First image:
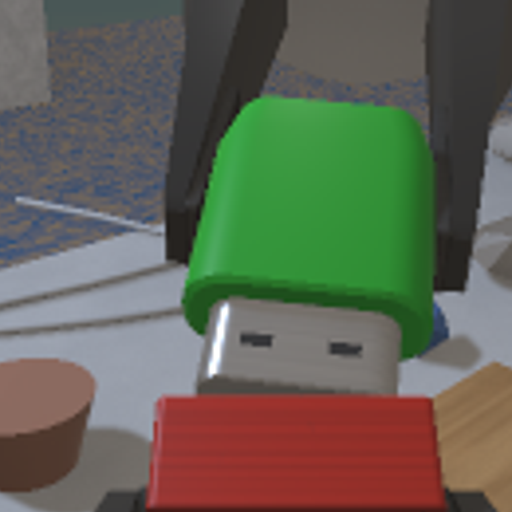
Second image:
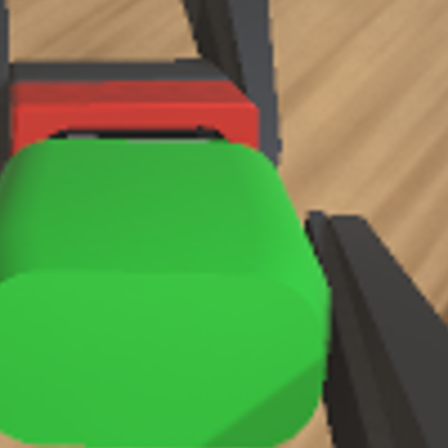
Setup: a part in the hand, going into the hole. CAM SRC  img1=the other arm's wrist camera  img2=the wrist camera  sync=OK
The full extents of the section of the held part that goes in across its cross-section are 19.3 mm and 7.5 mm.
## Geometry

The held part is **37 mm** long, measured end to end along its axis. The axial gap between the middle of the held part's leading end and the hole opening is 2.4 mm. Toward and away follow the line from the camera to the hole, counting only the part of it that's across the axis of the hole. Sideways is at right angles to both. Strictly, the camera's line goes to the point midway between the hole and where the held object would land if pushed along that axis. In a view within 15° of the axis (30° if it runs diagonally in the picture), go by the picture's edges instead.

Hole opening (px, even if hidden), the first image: [293, 429]
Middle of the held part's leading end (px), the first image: [294, 406]
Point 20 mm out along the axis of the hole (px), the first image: [291, 259]
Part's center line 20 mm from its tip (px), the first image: [315, 244]
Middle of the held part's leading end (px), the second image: [138, 176]
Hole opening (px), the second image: [136, 169]
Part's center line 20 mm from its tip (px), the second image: [142, 256]
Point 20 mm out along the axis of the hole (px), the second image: [170, 243]
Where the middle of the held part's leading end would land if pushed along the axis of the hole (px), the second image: [135, 169]
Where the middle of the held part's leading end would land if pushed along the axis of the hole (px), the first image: [294, 429]

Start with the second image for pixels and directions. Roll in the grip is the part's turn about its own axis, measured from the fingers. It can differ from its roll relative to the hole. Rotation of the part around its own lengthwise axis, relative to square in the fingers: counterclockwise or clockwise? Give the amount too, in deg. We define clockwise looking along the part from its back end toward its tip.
0 degrees

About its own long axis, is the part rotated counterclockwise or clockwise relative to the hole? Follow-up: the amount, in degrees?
0 degrees

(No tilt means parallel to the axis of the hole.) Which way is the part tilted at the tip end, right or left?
Right

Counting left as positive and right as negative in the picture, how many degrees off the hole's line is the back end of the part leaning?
7°
